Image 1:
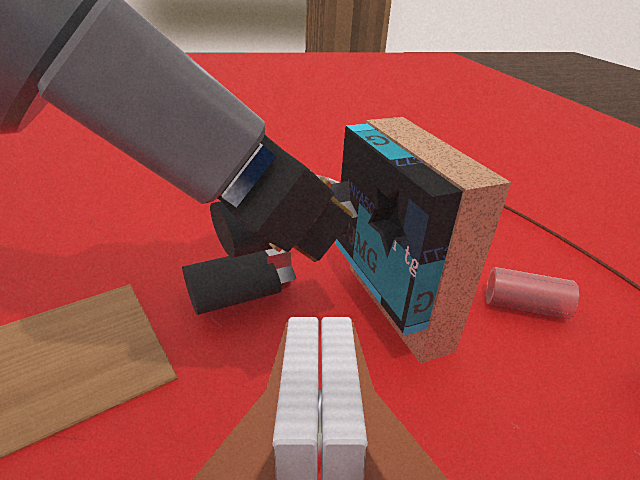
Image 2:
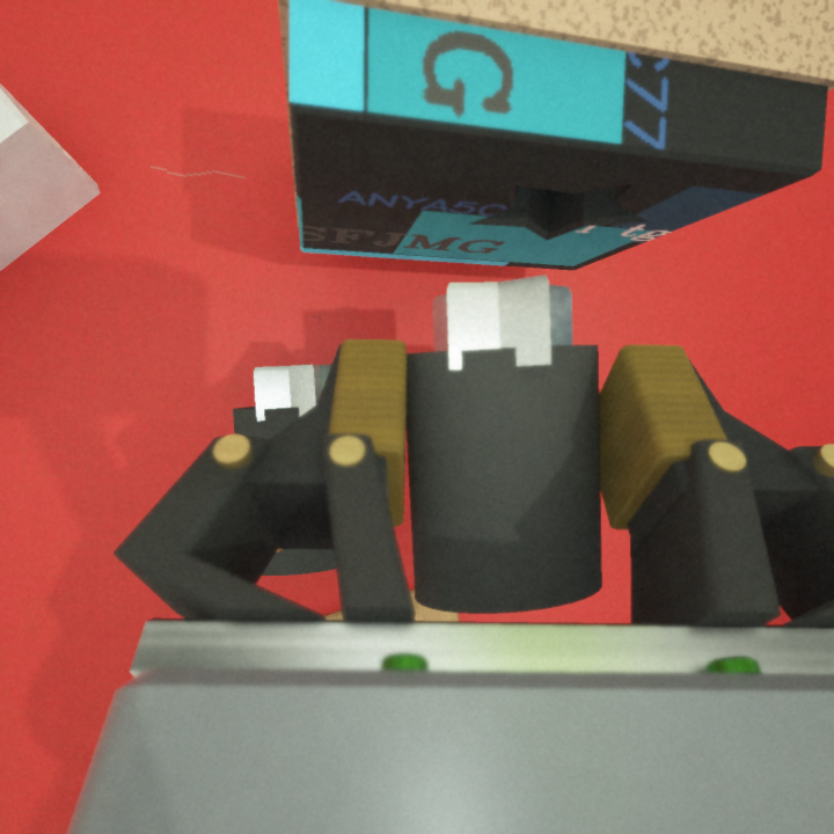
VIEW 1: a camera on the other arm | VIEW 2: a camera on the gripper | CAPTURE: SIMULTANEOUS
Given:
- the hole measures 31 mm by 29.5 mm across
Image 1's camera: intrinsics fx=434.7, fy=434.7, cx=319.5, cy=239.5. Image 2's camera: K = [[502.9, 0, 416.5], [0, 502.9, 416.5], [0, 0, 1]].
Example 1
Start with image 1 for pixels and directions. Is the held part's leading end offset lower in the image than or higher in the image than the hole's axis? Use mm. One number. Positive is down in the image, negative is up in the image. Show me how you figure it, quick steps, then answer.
Tip at (343, 204), hole at (386, 219)
Gap along the axis ≈ 14.8 mm
Pushed straight in, it lands at (373, 199)
Its miss has a component of 21.5 px up in the image
Scale that way ≈ 2.25 px/mm
Offset = 21.5 / 2.25 = 9.6 mm
So: -9.6
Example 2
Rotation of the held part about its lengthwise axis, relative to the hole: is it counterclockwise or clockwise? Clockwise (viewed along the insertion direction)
counterclockwise
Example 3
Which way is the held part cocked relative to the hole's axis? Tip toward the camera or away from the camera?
away
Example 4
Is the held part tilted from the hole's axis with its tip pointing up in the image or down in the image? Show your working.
Tip at (343, 204)
50 mm back along its center line: (233, 226)
If it were straight, that would be at (231, 222)
The difference has a component of 4.6 px down in the image
At about 2.5 px/mm, that's 4.6 / 2.5 = 1.8 mm
Its tail end leans asin(1.8 / 50) = 2° that way, so its tip points up in the image
So: up
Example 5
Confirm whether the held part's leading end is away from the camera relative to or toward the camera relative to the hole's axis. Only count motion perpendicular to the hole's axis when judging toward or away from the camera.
away
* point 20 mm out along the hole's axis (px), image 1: (344, 226)
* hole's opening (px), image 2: (561, 213)
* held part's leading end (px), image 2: (499, 288)
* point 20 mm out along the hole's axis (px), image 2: (557, 323)
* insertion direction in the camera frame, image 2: [0.02, -1.00, -0.08]
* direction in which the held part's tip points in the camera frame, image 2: [-0.05, -0.99, -0.09]
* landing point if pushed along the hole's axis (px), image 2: (501, 201)
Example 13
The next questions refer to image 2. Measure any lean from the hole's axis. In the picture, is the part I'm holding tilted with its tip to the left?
Yes
